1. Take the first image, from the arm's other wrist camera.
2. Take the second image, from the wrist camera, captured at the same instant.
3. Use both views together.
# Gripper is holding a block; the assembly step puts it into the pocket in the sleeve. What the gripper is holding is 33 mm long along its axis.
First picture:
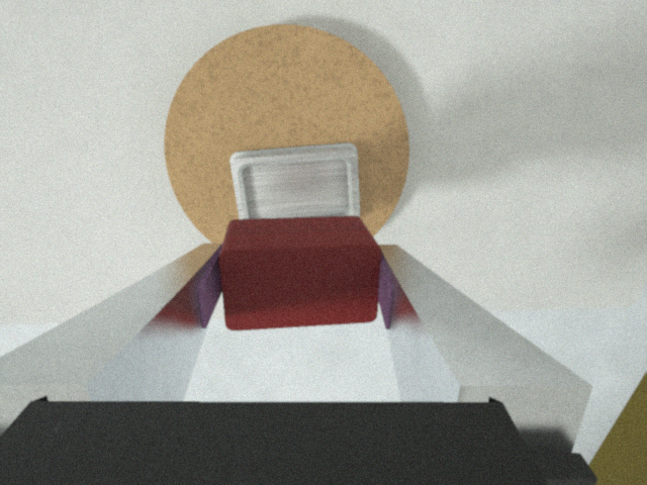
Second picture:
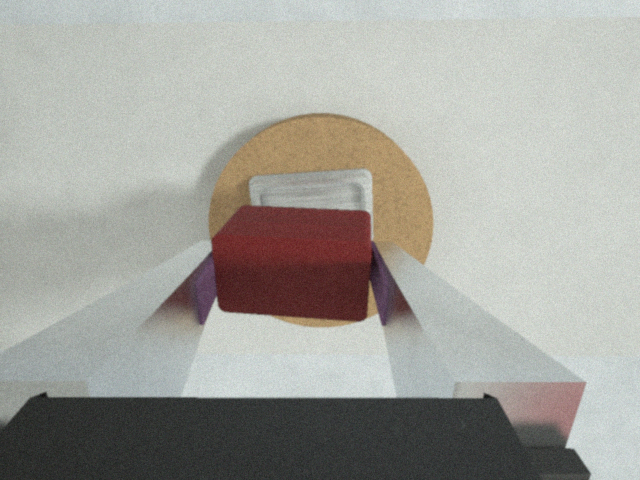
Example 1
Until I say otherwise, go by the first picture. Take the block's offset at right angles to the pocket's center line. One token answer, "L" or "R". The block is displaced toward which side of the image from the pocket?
R
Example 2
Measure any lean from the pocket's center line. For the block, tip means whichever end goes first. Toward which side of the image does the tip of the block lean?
Left
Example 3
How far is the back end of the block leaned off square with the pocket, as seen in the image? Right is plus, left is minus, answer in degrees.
4.9°
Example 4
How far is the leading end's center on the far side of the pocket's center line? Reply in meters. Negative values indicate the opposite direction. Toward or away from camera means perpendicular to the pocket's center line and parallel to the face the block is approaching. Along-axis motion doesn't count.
0.0094
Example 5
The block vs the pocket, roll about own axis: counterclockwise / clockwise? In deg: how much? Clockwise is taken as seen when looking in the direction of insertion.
Clockwise, 4.8°
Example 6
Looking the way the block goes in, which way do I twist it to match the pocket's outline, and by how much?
Counterclockwise, 4.8°
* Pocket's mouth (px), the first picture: (296, 193)
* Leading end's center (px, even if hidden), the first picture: (296, 252)
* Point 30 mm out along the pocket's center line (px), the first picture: (295, 210)
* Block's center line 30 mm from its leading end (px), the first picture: (302, 284)
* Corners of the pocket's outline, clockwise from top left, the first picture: (240, 167), (346, 159), (350, 217), (249, 226)
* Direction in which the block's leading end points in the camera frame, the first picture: [-0.13, -0.36, 0.92]
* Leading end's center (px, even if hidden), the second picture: (303, 242)
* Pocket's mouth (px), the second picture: (311, 217)
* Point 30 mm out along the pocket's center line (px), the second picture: (309, 236)
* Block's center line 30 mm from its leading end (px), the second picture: (291, 275)
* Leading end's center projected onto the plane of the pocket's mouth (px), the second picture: (310, 201)
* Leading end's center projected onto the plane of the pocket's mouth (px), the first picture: (298, 209)
